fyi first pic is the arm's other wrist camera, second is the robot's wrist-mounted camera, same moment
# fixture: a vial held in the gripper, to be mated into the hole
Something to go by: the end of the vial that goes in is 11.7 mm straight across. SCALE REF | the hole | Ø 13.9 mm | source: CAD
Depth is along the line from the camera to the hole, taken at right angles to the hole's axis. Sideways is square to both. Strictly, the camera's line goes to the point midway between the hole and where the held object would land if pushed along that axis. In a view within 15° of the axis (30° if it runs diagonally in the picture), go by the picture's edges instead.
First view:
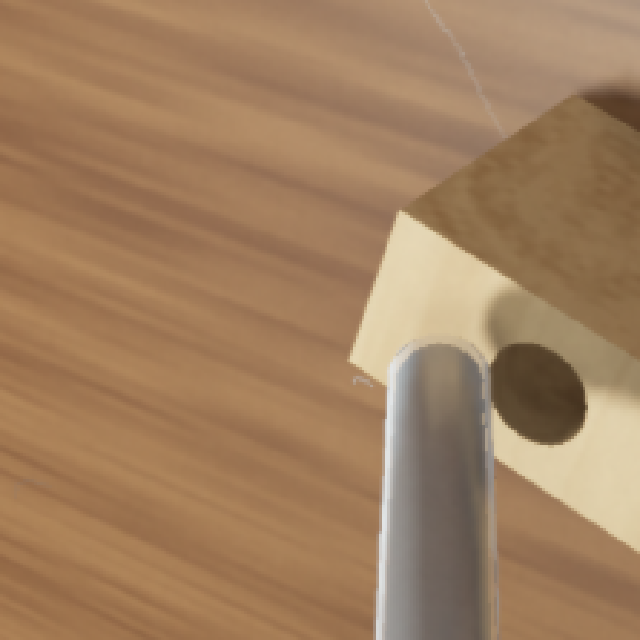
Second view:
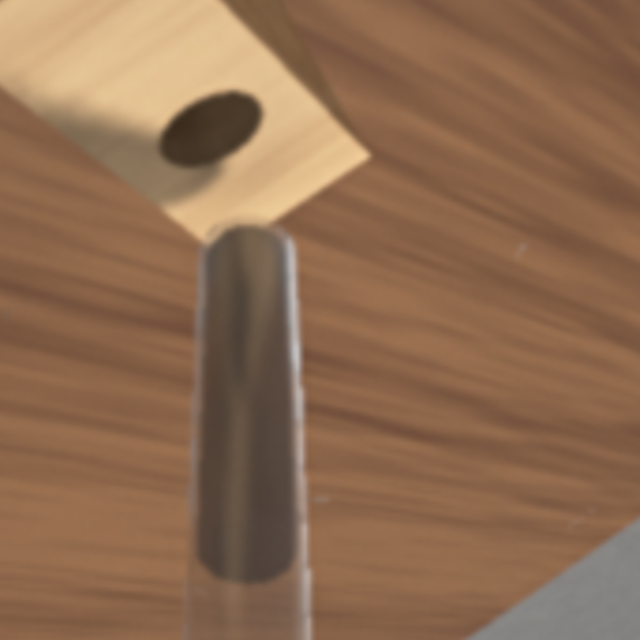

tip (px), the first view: [439, 372]
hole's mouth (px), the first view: [536, 394]
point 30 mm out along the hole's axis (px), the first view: [404, 515]
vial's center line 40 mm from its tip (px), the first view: [438, 596]
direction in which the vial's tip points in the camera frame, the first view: [0.00, -0.55, 0.84]
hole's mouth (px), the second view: [211, 130]
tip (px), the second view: [247, 251]
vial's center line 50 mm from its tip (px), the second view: [247, 527]
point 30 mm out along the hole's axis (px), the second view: [307, 323]
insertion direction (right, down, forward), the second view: [-0.37, -0.77, 0.52]
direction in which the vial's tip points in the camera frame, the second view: [0.00, -0.55, 0.84]
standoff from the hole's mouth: 12 mm
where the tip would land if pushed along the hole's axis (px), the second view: [211, 177]
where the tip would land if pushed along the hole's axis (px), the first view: [492, 329]

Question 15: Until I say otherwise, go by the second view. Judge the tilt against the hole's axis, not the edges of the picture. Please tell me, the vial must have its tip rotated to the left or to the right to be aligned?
To the left.

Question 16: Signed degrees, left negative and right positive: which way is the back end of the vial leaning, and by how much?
-14°

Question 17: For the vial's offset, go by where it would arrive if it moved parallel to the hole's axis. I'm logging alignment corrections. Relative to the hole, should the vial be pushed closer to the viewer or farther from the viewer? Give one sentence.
It should be pushed closer to the viewer.

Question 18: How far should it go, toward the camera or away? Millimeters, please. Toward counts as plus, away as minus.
+9 mm

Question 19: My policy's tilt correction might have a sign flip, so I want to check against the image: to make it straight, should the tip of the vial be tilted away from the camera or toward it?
The tip should be tilted toward the camera.

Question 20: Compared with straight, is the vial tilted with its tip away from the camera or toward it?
It's tilted with its tip away from the camera.
